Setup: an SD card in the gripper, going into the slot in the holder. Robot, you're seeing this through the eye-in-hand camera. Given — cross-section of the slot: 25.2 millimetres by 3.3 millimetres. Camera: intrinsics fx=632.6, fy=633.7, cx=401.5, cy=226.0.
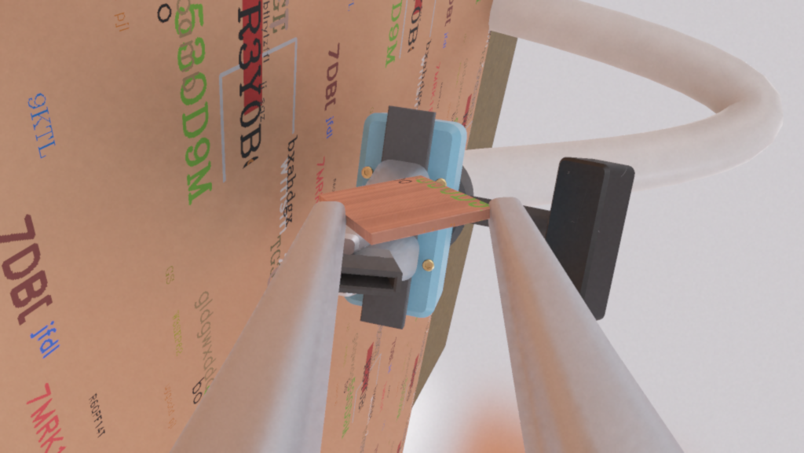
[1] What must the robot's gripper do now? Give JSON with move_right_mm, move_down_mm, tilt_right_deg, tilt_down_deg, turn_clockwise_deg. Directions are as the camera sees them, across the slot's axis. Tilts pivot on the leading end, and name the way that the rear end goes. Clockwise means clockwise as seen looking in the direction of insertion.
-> {"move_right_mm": -3.6, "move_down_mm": 28.5, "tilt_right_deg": -13, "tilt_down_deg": -3, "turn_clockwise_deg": 14}

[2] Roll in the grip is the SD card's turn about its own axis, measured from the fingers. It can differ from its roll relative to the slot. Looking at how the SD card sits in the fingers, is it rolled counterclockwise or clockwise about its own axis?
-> counterclockwise

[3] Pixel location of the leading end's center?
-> (371, 188)

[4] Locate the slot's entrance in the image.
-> (348, 280)

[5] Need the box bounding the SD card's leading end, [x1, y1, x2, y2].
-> [318, 175, 421, 203]

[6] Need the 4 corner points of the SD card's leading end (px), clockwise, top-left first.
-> (318, 194), (420, 175), (421, 184), (319, 203)

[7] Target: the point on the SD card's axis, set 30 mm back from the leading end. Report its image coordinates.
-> (430, 222)

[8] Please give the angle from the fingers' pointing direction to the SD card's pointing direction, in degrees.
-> 31°

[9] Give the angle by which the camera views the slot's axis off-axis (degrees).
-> 18°

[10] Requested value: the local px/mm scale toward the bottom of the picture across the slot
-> 3.6

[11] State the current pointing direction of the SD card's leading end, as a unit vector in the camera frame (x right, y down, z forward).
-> [-0.39, -0.25, 0.89]

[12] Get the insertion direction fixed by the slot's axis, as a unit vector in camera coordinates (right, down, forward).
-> [-0.17, -0.22, 0.96]

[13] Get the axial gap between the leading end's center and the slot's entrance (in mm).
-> 24.5 mm

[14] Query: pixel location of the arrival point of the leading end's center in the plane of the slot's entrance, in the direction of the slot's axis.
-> (359, 173)

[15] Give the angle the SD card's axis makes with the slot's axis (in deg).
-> 14°
